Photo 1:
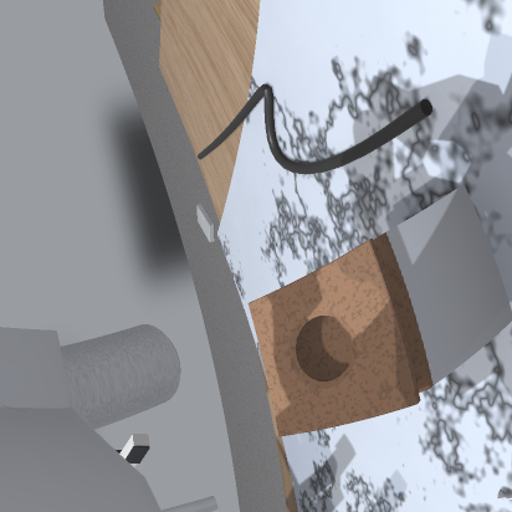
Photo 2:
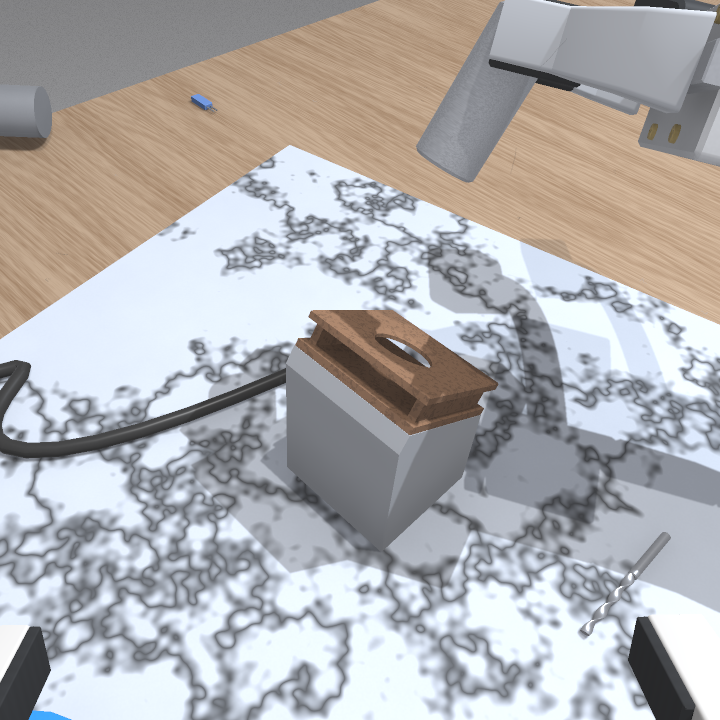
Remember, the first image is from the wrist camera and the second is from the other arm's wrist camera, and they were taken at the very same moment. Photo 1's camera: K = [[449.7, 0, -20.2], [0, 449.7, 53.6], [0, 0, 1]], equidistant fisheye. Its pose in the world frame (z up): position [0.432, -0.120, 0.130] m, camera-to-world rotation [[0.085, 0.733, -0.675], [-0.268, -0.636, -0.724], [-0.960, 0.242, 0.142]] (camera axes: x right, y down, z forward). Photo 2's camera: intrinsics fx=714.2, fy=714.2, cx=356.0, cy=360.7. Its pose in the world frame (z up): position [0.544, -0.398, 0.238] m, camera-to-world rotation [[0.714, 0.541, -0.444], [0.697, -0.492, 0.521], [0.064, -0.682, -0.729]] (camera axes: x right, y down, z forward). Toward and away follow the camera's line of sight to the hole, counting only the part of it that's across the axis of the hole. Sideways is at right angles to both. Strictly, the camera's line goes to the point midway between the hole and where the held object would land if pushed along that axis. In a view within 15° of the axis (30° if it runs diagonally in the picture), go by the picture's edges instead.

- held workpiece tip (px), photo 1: (153, 363)
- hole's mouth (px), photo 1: (321, 350)
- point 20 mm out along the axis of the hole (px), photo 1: (283, 371)
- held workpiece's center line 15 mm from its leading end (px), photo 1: (101, 381)
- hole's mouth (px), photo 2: (405, 346)
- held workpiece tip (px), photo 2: (443, 166)
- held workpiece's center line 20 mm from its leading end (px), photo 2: (478, 107)
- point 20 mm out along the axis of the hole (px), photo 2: (432, 294)
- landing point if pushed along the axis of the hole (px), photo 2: (364, 325)
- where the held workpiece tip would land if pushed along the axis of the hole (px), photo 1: (293, 315)

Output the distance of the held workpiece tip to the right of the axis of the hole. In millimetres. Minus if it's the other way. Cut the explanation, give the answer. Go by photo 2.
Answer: -16

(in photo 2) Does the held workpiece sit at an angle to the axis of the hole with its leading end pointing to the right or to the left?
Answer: left

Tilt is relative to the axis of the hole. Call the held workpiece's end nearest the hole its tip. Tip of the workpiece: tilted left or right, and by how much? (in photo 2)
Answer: Left by 5.0°

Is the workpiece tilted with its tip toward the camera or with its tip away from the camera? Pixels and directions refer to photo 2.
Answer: It's tilted 2.0° with its tip away from the camera.

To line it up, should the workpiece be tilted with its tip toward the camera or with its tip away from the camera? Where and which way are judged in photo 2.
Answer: Tilt it 2.0° with its tip toward the camera.
